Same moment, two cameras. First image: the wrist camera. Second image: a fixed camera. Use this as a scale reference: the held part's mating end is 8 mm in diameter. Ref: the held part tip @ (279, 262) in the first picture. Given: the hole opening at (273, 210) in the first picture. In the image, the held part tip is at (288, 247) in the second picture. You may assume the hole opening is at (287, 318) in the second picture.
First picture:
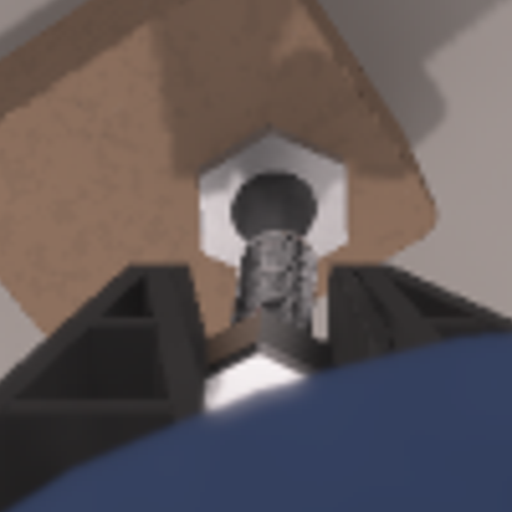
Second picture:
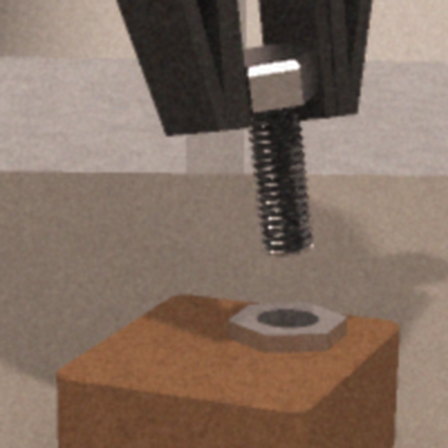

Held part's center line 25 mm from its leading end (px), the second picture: (269, 82)
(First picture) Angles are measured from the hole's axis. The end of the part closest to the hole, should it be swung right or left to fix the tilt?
It should be swung left.
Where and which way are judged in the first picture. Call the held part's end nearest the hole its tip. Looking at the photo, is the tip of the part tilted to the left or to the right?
To the right.
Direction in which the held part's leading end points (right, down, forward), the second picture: [0.13, 0.88, 0.45]
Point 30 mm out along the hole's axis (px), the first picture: (306, 353)
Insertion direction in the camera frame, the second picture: [-0.01, 0.93, 0.38]
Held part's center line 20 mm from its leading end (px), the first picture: (267, 362)
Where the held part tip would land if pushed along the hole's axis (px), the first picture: (268, 214)
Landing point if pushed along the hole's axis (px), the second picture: (286, 319)
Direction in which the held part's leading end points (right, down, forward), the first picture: [0.16, -0.47, 0.87]
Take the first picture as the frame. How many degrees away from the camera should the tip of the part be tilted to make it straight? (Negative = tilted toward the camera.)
-2°
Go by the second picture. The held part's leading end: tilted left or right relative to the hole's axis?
Right
